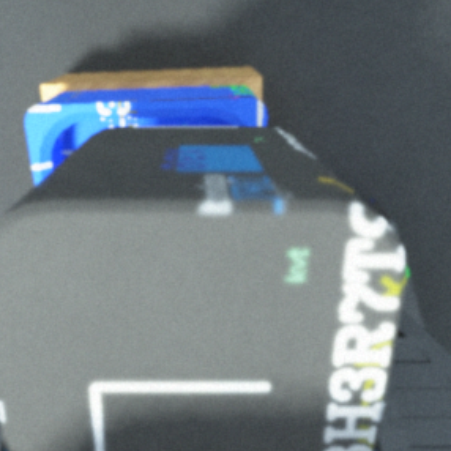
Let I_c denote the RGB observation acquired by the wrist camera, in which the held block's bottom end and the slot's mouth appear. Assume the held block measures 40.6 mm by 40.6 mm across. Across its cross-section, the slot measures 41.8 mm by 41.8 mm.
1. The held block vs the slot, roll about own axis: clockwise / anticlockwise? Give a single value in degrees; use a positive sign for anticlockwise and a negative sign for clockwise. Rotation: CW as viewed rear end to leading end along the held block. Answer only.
-2.1
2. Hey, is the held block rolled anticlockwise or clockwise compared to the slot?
clockwise
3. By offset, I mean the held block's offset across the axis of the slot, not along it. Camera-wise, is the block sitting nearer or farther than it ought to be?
nearer
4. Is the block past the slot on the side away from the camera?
No
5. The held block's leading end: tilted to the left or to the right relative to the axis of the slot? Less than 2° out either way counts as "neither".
neither
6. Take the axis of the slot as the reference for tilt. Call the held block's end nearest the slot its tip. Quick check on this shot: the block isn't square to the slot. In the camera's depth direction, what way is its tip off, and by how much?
Away from the camera, 2.6°
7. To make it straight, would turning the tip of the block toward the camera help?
Yes
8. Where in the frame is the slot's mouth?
[152, 217]
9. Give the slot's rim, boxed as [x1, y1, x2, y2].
[42, 116, 249, 304]
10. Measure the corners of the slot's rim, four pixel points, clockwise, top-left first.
[42, 123], [249, 116], [247, 298], [70, 304]
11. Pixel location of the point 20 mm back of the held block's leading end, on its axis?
[190, 282]
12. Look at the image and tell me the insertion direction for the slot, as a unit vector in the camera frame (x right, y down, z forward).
[0.00, -0.44, 0.90]
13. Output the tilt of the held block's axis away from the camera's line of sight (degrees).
19.5
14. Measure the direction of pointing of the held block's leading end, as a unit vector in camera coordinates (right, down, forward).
[0.00, -0.40, 0.92]
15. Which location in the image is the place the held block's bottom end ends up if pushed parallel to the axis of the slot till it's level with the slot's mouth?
[190, 206]
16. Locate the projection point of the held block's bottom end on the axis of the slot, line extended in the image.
[146, 251]
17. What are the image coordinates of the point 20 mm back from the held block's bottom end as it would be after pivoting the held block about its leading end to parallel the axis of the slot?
[190, 287]
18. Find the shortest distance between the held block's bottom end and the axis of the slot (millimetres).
9
